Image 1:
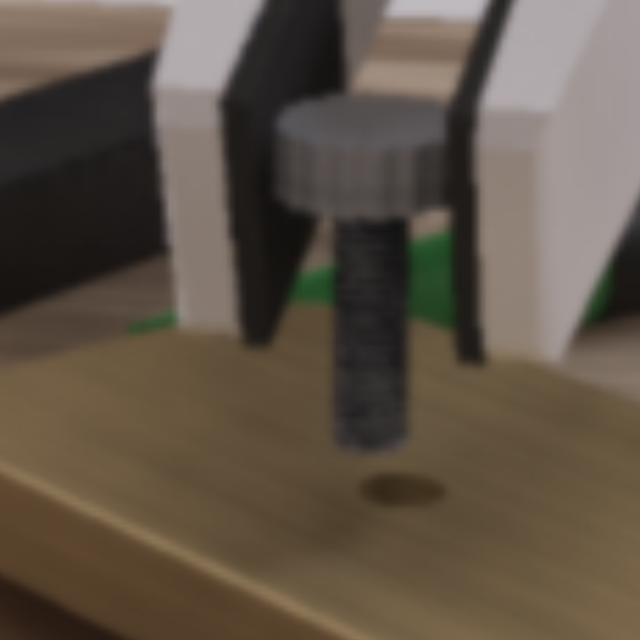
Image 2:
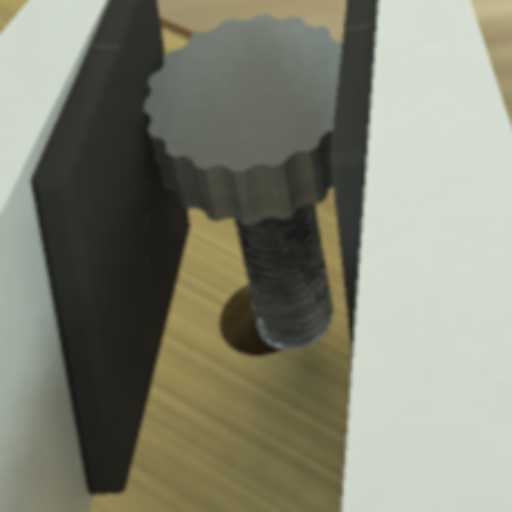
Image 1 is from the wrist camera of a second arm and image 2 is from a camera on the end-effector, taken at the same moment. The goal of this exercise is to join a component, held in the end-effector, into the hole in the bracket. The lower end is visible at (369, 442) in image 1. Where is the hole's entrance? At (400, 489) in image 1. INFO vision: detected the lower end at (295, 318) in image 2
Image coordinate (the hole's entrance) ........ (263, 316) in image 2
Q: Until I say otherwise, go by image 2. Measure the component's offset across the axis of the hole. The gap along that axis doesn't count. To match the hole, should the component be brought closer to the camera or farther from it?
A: Farther
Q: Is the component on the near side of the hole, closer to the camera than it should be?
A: Yes
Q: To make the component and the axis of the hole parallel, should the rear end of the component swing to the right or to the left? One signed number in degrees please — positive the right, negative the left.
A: -1
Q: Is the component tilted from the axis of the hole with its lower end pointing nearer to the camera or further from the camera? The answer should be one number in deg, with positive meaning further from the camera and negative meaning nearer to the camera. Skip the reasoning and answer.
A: -1
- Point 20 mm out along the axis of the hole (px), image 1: (412, 176)
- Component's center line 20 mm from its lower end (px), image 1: (373, 130)
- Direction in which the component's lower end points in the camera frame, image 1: [0.02, 0.88, 0.48]
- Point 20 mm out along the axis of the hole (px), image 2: (211, 108)
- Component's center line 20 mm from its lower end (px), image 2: (252, 95)
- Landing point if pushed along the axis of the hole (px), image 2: (300, 338)
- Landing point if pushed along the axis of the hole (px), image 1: (368, 475)
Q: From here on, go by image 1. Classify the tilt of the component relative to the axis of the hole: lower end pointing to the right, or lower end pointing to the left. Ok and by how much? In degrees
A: Right, 1°
